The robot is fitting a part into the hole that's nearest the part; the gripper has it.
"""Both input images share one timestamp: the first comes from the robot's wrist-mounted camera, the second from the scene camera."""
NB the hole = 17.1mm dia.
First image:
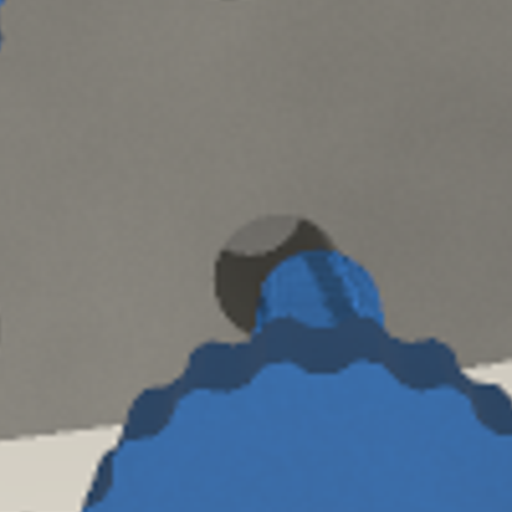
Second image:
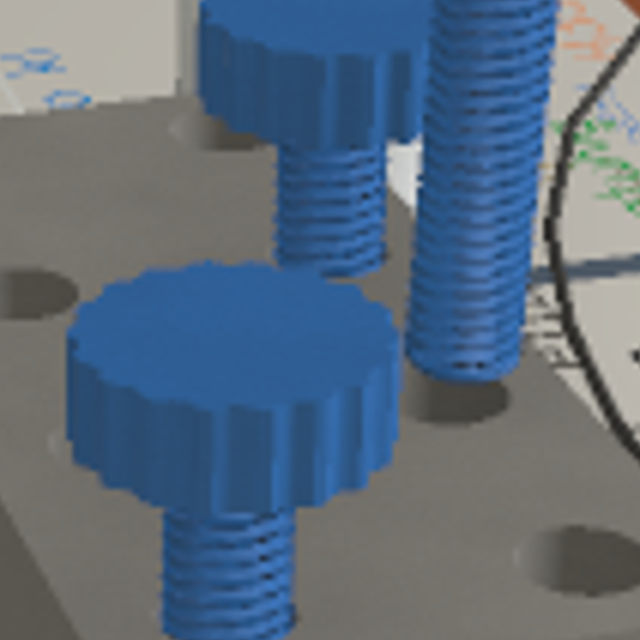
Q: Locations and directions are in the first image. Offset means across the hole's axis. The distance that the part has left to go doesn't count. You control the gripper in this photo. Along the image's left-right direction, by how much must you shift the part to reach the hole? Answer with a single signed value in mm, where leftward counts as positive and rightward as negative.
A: +4.8 mm
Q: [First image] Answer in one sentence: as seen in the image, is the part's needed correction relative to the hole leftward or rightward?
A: Its needed correction is leftward.
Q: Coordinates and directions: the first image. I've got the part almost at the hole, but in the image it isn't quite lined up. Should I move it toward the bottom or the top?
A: top
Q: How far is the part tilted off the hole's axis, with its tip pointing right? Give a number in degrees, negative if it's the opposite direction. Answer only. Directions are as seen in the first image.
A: 6
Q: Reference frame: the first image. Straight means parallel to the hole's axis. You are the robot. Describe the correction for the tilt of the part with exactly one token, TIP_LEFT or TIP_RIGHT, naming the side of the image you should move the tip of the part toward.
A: TIP_LEFT
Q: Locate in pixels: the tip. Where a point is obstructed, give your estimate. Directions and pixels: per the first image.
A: [318, 306]
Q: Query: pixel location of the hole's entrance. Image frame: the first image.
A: [279, 278]
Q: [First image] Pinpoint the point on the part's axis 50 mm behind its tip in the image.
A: [321, 425]
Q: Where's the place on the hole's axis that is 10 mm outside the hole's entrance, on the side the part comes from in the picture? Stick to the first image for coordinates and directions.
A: [286, 296]
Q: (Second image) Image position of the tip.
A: [461, 354]
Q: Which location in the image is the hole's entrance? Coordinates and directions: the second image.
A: [446, 395]
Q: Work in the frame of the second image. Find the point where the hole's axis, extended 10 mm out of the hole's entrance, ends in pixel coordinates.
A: [450, 327]
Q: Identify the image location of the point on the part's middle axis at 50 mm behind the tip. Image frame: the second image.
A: [494, 16]
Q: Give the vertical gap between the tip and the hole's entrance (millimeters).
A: 3.3 mm
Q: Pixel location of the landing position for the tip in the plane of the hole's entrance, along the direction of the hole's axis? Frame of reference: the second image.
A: [460, 377]
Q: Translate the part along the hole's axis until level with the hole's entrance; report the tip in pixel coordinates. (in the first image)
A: [316, 300]
